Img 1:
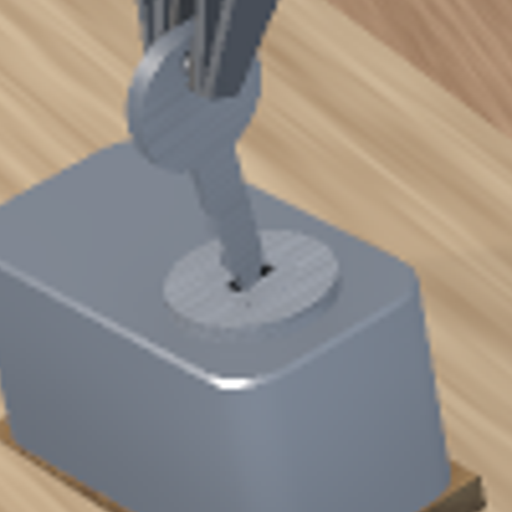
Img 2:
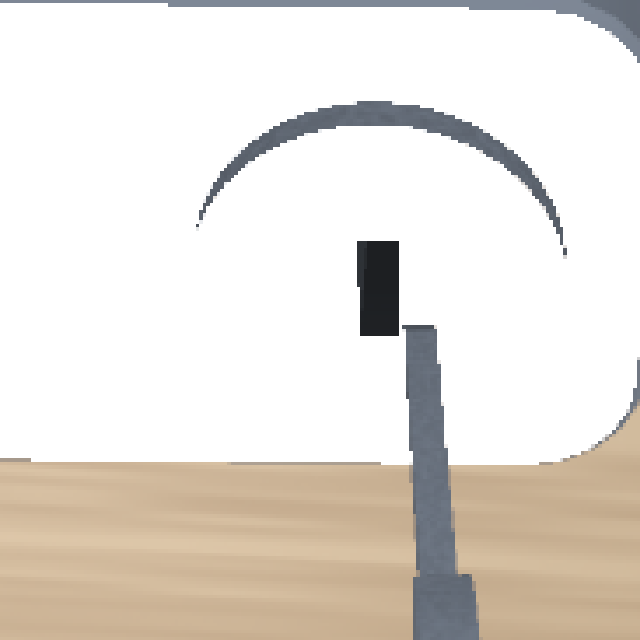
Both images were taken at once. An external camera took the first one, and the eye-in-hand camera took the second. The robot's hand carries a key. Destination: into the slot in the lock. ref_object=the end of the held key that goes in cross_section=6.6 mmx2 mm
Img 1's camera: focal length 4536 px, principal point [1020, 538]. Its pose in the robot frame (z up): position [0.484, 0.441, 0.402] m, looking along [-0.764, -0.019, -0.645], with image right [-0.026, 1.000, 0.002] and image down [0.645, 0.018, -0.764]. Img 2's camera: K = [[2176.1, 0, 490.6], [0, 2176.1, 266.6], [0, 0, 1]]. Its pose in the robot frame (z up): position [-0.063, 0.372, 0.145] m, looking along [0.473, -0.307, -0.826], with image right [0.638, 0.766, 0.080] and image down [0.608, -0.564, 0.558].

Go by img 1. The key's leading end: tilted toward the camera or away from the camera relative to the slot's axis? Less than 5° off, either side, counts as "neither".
away
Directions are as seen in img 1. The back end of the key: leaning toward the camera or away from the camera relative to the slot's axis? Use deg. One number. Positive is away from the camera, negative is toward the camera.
-8
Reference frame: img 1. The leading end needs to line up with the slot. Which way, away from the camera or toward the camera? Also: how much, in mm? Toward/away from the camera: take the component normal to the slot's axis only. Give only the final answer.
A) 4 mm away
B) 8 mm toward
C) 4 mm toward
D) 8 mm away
A
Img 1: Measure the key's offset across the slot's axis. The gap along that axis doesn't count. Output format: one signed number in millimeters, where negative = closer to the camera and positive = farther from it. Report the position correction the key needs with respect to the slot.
4
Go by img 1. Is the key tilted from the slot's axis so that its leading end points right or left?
right
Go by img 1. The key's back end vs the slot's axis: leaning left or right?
left
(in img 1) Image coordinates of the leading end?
[246, 284]
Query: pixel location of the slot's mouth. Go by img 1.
[251, 277]
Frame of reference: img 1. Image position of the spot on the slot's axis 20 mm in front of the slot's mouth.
[226, 151]
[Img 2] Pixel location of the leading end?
[419, 336]
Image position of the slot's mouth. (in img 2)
[378, 288]
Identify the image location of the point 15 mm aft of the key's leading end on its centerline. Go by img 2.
[432, 516]
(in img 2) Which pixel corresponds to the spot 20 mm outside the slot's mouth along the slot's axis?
[362, 498]
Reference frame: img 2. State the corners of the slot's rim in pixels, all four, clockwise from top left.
[356, 239], [398, 240], [399, 336], [358, 335]
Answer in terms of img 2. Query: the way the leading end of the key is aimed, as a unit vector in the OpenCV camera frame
[-0.07, -0.66, 0.75]
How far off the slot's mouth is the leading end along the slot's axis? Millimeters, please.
1 mm
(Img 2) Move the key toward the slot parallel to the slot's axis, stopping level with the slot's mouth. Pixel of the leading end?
[419, 324]
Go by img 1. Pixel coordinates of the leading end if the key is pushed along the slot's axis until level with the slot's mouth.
[247, 292]
